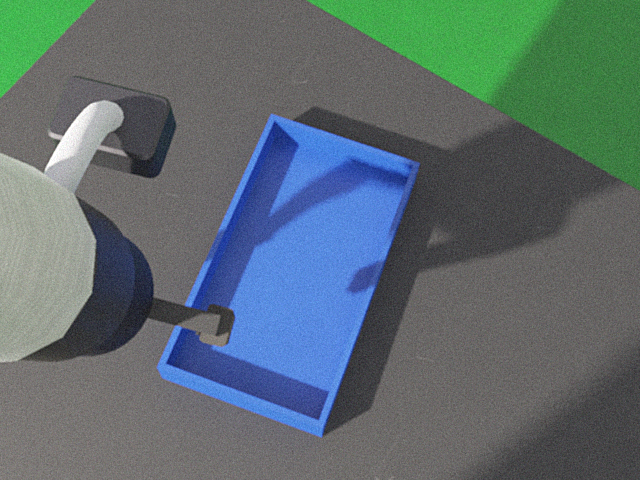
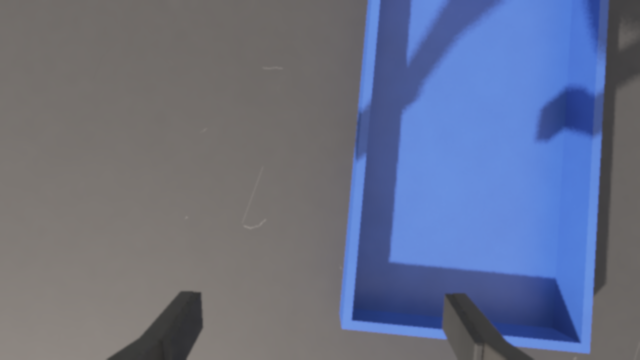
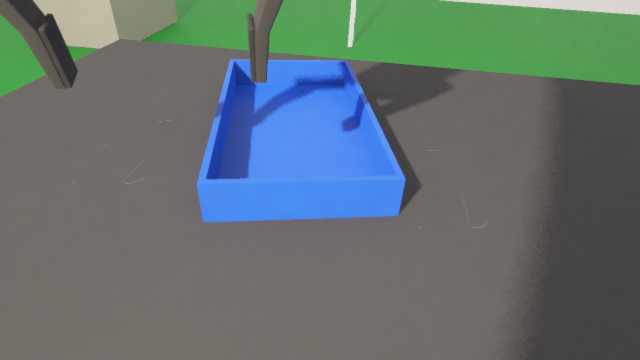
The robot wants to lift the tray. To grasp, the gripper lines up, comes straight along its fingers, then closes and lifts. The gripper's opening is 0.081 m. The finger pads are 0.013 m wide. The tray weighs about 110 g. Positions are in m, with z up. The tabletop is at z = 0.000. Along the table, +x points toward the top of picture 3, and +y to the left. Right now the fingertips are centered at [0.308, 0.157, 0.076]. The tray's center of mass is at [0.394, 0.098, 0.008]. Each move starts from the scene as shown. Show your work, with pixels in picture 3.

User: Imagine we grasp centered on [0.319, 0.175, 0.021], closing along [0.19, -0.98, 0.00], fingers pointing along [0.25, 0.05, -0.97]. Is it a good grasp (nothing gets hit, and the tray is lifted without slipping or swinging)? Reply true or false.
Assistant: Open fingertips: [83, 165] and [228, 156]
Their height above the table: 0.021 m
Way in: clear.
The fingers overlap it by 0.008 m from their tips.
Width at the pads: 0.007 m
Once gripped, the pads press on it head-on.
Weight: about 110 g
Center of mass: [295, 126]
The pads can hold that.
Answer: true

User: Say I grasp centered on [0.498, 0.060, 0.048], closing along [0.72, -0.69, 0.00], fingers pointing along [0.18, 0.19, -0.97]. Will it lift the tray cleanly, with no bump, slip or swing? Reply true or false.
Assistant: Open fingertips: [311, 45] and [369, 30]
Their height above the table: 0.048 m
Way in: clear.
Between the pads: nothing. They close 0.021 m short of it.
Answer: false
